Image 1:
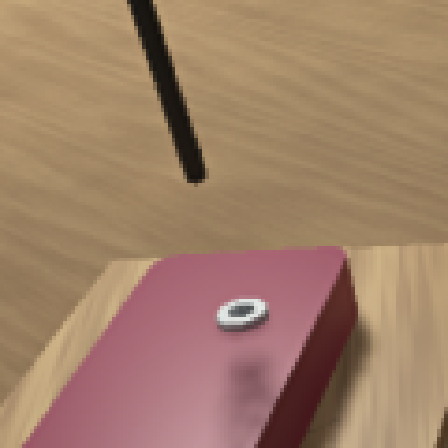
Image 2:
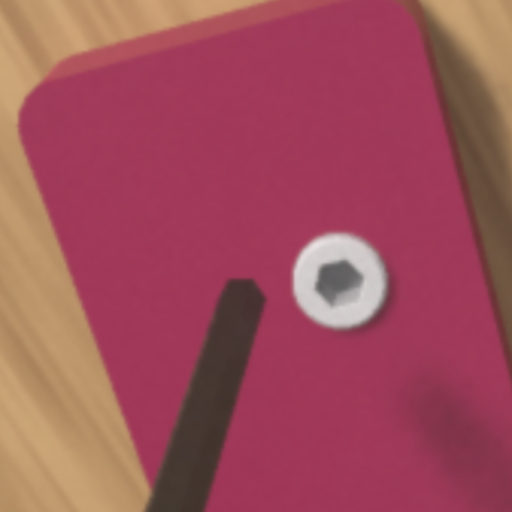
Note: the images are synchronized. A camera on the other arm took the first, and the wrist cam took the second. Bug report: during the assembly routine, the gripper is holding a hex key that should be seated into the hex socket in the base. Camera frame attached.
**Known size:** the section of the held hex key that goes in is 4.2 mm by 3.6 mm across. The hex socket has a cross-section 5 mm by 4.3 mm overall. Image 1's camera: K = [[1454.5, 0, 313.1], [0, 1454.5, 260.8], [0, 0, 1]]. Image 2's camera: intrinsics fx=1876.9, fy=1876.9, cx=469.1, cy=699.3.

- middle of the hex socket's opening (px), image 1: (241, 310)
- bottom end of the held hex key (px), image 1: (197, 179)
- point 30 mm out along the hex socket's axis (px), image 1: (201, 152)
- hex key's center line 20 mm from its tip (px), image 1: (163, 72)
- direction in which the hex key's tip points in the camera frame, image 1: [0.24, 0.84, 0.49]
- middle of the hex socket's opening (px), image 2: (339, 284)
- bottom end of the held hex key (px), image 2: (242, 297)
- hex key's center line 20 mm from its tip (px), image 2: (211, 395)
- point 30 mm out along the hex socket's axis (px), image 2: (318, 394)
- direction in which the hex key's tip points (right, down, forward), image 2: [0.02, -0.55, 0.83]
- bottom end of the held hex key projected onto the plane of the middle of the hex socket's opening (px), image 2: (266, 226)
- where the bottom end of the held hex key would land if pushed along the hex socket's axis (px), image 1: (226, 290)
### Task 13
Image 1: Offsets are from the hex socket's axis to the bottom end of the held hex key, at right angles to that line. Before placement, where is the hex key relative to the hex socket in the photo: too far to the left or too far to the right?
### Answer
It's too far to the left.
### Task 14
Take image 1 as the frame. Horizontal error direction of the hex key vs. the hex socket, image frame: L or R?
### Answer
L
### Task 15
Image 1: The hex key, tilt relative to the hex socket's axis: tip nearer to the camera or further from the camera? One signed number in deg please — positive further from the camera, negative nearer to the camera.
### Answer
2
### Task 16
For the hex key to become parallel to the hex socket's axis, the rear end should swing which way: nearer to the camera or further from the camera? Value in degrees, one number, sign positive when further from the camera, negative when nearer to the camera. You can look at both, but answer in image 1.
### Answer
2
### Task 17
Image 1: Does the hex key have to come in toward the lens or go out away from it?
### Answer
in
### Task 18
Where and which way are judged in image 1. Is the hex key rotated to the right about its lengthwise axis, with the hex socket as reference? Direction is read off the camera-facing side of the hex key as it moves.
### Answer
no
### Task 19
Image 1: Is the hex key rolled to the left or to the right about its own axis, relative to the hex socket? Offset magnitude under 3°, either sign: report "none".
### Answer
left
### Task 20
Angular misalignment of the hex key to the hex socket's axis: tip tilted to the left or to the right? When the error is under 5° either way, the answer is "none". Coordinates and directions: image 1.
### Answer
none
